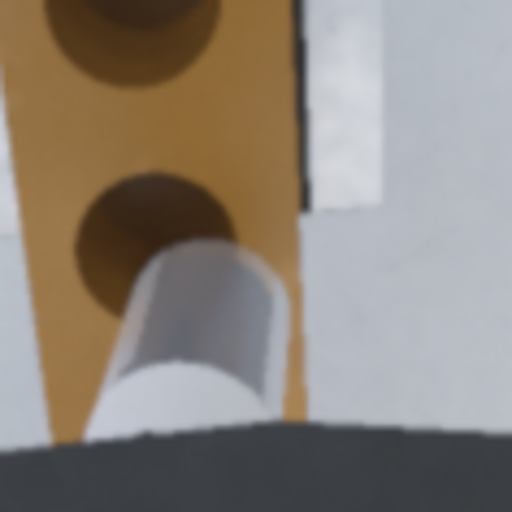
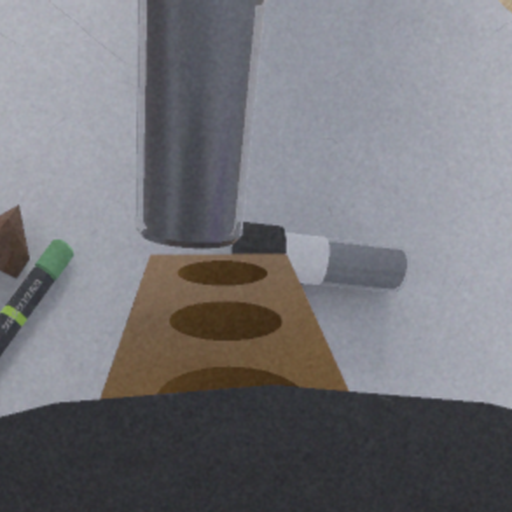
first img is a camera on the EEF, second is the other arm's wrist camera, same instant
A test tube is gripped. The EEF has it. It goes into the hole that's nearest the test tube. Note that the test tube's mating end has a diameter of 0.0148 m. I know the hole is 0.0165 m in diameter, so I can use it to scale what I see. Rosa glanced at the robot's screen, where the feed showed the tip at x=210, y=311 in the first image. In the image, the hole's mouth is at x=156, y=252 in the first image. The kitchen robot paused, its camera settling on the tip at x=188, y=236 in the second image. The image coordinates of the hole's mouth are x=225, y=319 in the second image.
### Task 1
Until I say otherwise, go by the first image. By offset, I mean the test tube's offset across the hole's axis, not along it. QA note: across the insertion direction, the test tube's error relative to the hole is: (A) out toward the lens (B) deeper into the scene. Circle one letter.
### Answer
B
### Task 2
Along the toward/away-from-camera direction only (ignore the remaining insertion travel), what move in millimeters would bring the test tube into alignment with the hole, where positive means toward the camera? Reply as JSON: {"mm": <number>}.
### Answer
{"mm": 1.2}
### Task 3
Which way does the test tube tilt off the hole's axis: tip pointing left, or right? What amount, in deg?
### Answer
4° right
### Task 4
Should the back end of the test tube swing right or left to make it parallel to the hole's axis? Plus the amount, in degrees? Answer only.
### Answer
4° right
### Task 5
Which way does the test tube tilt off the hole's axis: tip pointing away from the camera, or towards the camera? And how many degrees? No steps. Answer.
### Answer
0°
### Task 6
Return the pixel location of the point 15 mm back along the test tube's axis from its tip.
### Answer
x=196, y=381
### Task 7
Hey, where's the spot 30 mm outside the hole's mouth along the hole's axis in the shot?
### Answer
x=143, y=384
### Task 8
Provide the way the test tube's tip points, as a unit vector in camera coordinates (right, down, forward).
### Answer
[0.14, -0.51, 0.85]
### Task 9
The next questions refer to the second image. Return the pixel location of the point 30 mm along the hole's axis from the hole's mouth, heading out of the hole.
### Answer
x=229, y=81
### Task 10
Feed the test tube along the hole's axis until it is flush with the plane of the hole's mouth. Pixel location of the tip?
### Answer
x=189, y=314
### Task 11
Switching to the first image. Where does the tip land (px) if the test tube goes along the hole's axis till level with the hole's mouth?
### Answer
x=210, y=265
